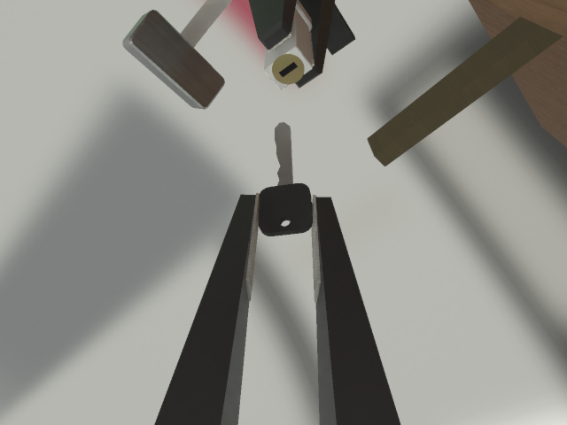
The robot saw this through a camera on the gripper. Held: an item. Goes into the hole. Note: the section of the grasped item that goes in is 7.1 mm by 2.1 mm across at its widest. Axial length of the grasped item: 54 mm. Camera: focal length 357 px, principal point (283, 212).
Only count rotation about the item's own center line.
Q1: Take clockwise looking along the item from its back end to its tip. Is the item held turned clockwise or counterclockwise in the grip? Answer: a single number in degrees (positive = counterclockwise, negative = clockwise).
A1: +12
